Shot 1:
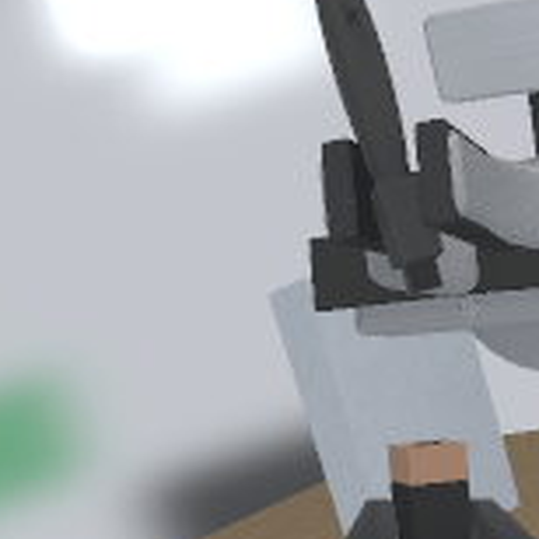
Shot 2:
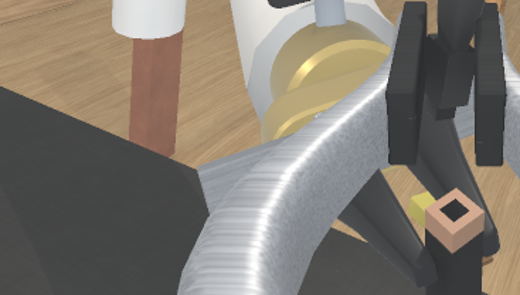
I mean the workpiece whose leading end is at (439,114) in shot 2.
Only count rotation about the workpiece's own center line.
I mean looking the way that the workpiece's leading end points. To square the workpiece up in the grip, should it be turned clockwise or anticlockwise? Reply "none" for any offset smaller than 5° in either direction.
Clockwise
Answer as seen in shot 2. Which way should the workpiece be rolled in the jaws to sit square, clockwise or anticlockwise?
Clockwise
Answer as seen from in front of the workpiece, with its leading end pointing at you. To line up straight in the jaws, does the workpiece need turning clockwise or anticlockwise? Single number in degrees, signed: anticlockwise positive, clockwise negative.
30
